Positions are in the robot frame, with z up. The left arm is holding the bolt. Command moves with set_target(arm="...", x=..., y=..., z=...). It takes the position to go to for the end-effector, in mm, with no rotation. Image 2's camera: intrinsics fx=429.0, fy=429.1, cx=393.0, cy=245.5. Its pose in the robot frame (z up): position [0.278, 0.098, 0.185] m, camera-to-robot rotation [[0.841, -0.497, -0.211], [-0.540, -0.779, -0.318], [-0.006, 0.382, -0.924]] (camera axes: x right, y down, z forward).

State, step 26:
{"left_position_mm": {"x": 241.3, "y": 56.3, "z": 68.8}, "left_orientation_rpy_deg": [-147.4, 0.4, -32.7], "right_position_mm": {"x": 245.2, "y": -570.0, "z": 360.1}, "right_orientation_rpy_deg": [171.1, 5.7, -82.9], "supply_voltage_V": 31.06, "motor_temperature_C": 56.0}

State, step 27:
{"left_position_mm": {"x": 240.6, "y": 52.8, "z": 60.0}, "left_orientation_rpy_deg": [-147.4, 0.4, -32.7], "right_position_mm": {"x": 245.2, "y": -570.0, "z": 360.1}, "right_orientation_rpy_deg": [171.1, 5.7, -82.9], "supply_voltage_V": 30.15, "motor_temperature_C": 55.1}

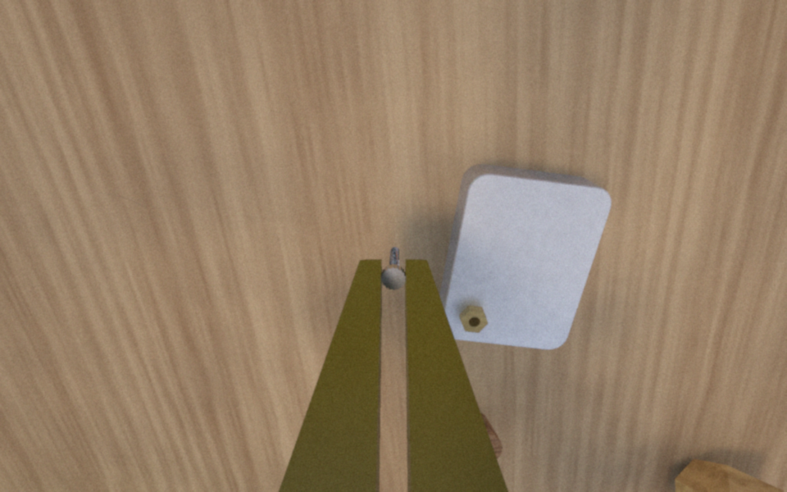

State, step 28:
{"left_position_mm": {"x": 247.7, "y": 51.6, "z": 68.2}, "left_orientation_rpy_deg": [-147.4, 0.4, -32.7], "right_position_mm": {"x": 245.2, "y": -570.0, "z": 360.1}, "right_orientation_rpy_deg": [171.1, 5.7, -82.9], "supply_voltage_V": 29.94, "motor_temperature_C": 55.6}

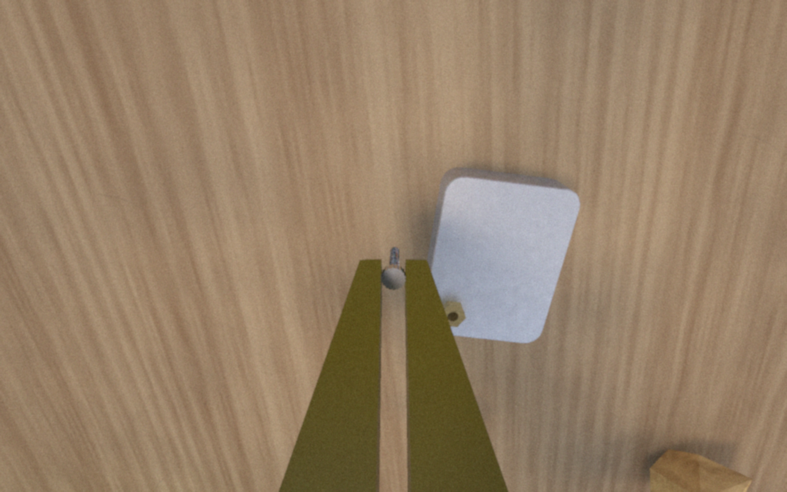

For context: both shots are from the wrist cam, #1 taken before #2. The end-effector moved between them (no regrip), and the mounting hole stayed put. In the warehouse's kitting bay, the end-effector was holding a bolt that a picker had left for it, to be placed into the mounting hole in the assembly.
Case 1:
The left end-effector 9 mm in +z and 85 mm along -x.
set_target(arm="left", x=162.7, y=51.6, z=77.2)
